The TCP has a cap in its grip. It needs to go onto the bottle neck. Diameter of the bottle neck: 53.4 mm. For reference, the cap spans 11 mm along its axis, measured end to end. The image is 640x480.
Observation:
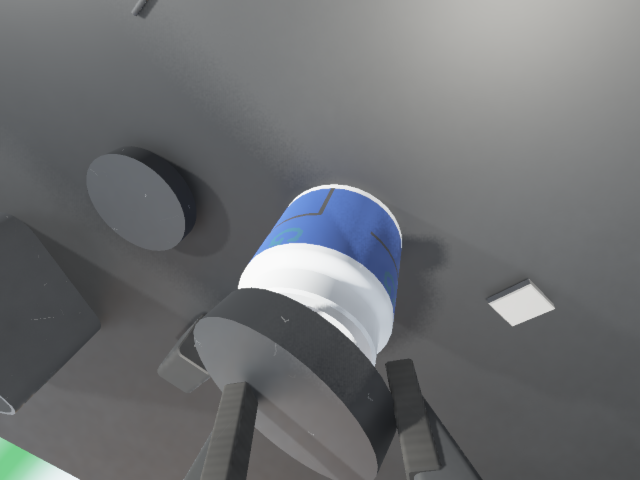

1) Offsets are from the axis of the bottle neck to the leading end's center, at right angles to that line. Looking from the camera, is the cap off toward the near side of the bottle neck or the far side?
Near side
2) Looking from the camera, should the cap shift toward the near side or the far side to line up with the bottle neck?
Far side
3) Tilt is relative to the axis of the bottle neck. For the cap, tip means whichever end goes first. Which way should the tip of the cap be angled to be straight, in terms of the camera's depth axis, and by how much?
Away from the camera, 7°
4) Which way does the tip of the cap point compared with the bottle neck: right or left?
Right
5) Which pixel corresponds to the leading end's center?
(300, 369)
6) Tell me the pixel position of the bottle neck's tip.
(299, 347)
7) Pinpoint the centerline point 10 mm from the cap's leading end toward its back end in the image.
(277, 399)
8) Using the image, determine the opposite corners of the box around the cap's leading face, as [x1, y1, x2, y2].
[224, 286, 398, 444]
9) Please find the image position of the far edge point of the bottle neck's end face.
(286, 384)
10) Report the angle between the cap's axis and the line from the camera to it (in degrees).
66
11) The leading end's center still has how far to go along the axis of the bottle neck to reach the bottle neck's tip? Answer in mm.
18 mm
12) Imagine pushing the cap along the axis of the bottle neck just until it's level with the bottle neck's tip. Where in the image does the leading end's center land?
(317, 321)
